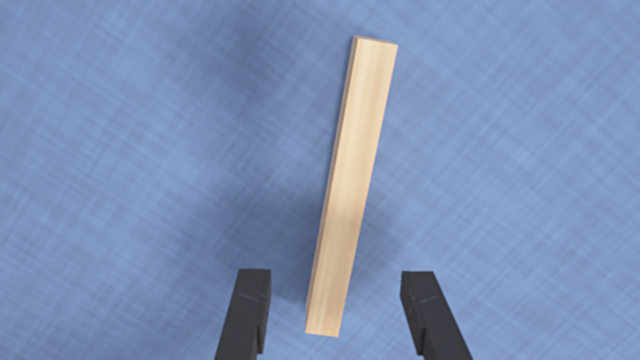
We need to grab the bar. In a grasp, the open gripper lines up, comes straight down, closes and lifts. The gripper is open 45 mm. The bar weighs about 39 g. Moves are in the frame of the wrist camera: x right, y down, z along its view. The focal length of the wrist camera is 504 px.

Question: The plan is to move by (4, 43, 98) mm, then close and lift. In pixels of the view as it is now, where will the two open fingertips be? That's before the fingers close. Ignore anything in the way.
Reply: (296, 325) and (379, 325)

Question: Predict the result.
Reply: It's held firmly, and lifts cleanly.

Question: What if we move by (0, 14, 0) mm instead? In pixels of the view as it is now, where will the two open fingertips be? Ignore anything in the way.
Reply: (272, 320) and (401, 322)

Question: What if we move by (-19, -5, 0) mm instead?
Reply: (217, 267) and (346, 269)
